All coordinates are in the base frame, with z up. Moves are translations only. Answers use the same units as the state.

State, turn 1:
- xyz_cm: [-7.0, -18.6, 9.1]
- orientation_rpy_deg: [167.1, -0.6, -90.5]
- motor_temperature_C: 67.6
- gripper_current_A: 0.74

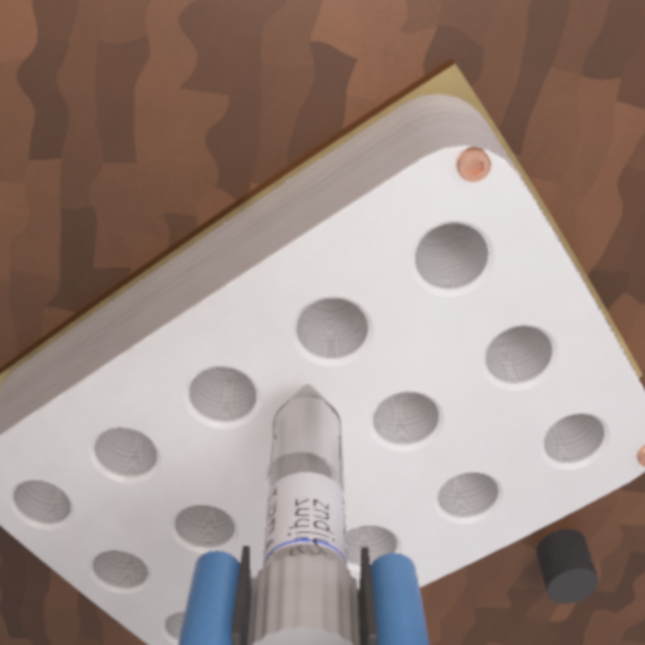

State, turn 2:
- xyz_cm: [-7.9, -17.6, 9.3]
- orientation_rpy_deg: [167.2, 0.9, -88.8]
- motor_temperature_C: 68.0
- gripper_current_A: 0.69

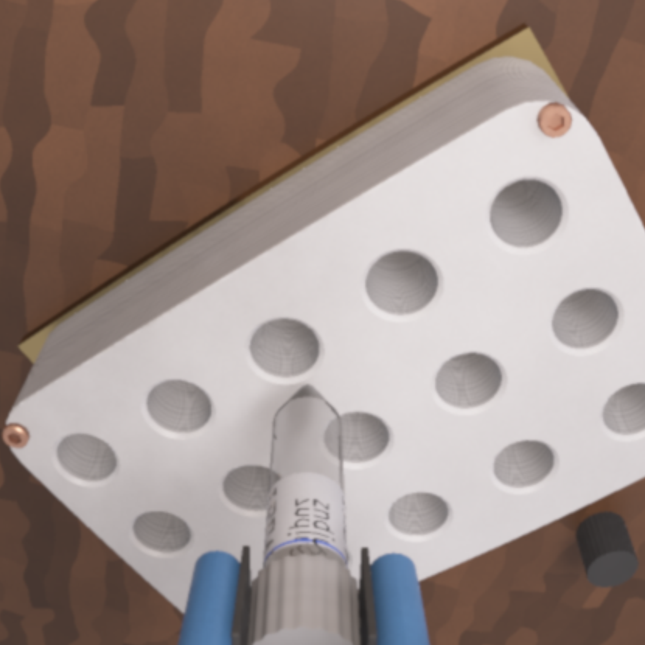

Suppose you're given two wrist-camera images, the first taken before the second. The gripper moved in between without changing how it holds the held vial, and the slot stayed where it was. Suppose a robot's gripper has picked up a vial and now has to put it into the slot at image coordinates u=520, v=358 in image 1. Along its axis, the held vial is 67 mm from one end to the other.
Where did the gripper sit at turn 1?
[-7.0, -18.6, 9.1]
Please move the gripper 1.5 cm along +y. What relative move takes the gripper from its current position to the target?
[0.0, 1.5, 0.0]
